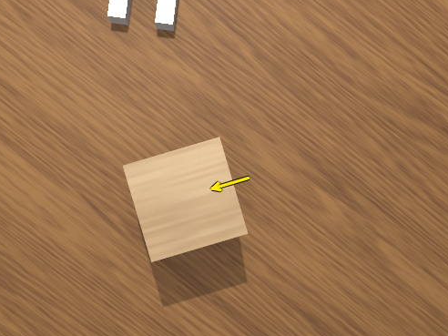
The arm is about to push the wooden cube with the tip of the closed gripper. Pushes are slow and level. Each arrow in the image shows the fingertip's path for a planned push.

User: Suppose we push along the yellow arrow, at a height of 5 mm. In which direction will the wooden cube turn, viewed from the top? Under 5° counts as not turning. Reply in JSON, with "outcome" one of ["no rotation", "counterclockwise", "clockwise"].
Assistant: {"outcome": "no rotation"}

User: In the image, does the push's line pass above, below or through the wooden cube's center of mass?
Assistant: Through it

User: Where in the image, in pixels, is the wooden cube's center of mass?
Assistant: (186, 197)

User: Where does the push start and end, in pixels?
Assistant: From (248, 177) to (212, 188)
